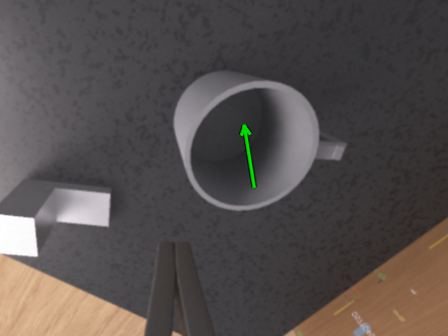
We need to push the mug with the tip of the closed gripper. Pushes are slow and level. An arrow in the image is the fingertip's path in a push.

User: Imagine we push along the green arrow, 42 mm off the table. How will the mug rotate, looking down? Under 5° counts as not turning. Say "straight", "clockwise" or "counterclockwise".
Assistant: counterclockwise
